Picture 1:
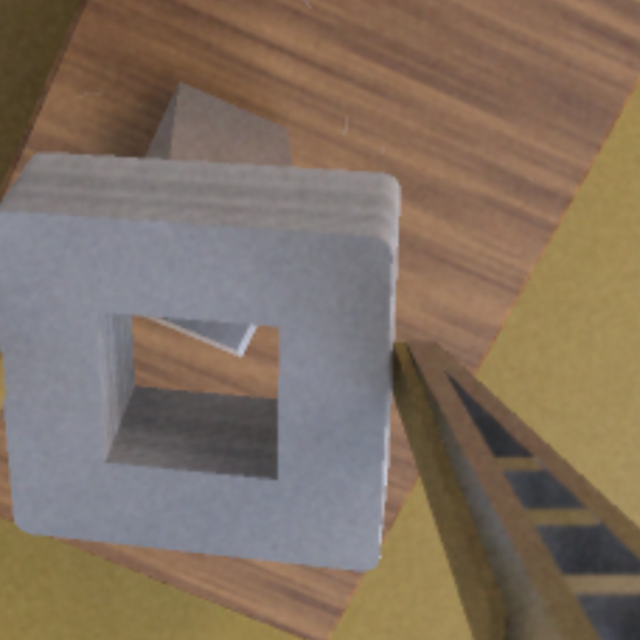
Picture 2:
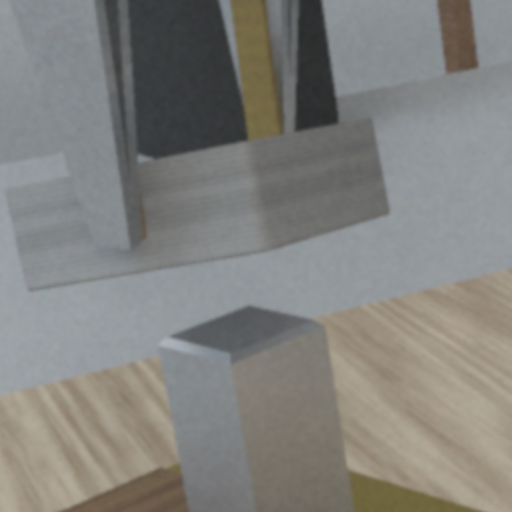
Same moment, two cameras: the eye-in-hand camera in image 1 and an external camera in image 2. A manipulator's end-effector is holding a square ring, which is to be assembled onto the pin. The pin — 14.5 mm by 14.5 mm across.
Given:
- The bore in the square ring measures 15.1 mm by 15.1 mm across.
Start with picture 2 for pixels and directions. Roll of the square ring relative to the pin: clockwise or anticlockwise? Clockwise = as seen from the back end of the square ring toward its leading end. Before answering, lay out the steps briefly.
Across its leading end, its midline runs from x=101, y=270 to x=336, y=230
Matched to the pin, that would run from x=140, y=260 to x=297, y=241
So it's rolled about 24° anticlockwise
Final answer: anticlockwise

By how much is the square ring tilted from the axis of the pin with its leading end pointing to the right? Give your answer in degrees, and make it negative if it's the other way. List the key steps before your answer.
Leading end at x=214, y=251
10 mm back along its center line: x=197, y=167
If it were straight, that would be at x=200, y=169
The difference has a component of 2.9 px to the left
At about 8.62 px/mm, that's 2.9 / 8.62 = 0.3 mm
Its back end leans asin(0.3 / 10) = 2° that way, so its leading end points to the right
Final answer: 2

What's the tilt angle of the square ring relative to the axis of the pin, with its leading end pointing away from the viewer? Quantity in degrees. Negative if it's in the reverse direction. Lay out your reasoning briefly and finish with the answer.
Leading end at x=214, y=251
10 mm back along its center line: x=197, y=167
If it were straight, that would be at x=200, y=169
The difference has a component of 3.9 px away from the viewer
At about 1.85 px/mm, that's 3.9 / 1.85 = 2.1 mm
Its back end leans asin(2.1 / 10) = 12° that way, so its leading end points toward the viewer
Final answer: -12

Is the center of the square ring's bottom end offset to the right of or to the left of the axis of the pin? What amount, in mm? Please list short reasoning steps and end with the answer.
Leading end at x=214, y=251, pin at x=240, y=328
Gap along the axis ≈ 9.9 mm
Pushed straight on, it lands at x=228, y=330
Its miss has a component of 11.8 px to the left
Scale that way ≈ 8.39 px/mm
Offset = 11.8 / 8.39 = 1.4 mm
Final answer: left, 1.4 mm
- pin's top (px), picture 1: x=205, y=271
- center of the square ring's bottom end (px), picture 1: x=212, y=323
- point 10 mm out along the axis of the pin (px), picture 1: x=203, y=312
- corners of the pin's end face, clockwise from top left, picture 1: x=171, y=189, x=291, y=241, x=237, y=350, x=119, y=301
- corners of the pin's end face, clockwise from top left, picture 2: x=166, y=336, x=248, y=305, x=314, y=319, x=230, y=353
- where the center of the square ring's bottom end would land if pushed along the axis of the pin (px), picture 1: x=213, y=282

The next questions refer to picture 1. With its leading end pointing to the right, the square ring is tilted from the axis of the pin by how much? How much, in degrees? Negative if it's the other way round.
9

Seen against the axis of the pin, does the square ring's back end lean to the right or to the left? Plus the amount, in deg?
left, 9 deg

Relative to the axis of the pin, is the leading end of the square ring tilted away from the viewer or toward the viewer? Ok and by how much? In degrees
toward, 8 deg

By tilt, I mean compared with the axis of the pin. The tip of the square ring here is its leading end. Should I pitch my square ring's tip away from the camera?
Yes.
